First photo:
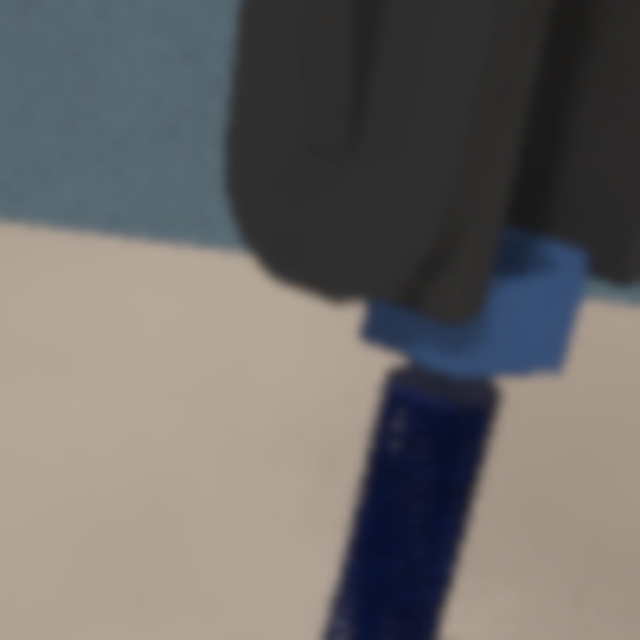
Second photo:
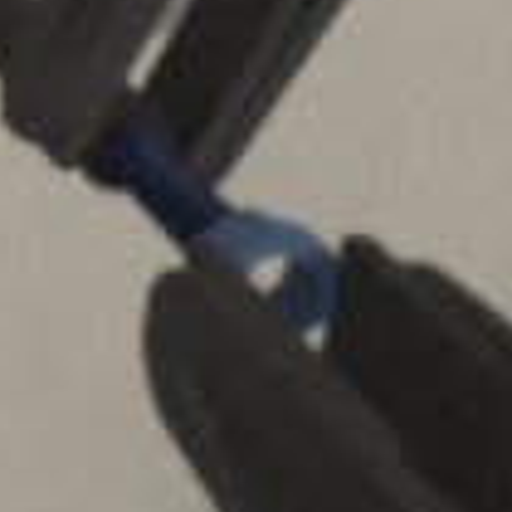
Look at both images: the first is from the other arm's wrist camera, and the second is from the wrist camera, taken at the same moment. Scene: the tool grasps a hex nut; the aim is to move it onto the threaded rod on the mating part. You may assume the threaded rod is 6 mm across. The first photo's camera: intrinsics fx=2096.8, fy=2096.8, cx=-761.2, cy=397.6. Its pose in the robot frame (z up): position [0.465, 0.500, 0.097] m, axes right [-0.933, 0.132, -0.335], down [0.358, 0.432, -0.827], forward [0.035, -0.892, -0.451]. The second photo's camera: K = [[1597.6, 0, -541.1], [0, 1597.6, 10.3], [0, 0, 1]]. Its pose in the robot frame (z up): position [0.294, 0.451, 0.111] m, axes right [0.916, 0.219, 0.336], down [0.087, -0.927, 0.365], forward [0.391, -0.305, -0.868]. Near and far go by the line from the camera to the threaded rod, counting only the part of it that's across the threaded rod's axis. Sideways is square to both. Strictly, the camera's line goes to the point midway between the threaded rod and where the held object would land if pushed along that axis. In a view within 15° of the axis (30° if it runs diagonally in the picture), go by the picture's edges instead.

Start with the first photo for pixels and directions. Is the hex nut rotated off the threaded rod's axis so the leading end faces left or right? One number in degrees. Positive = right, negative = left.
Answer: 0
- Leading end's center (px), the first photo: (459,341)
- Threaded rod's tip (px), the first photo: (443,381)
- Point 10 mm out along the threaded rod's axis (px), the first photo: (486,208)
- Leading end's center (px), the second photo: (244,263)
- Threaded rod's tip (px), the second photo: (229,252)
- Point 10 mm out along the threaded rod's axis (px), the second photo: (290,313)
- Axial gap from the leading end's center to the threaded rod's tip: 2.5 mm
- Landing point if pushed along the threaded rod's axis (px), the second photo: (230,249)
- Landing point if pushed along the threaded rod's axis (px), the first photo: (448,383)
